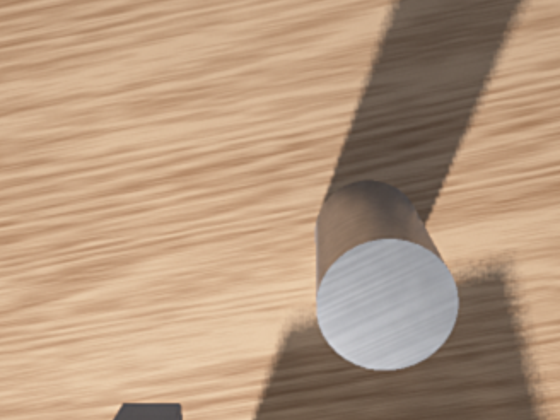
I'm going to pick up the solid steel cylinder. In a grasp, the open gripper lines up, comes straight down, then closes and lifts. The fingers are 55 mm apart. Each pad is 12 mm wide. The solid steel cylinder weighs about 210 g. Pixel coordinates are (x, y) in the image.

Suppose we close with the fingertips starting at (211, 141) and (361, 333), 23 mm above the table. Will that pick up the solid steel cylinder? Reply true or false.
false
